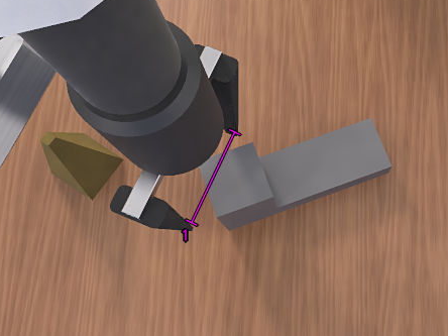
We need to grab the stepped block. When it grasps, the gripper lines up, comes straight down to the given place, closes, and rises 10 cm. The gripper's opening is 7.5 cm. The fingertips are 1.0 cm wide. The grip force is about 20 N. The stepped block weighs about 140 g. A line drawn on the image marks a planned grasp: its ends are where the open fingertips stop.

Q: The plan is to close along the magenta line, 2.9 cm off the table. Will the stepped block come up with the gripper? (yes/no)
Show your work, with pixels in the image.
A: Open fingertips: [191, 222] and [234, 132]
Way in: clear.
The fingers overlap it by 2.0 cm from their tips.
They meet a corner or a slope.
That's too steep for friction to hold.
Answer: no
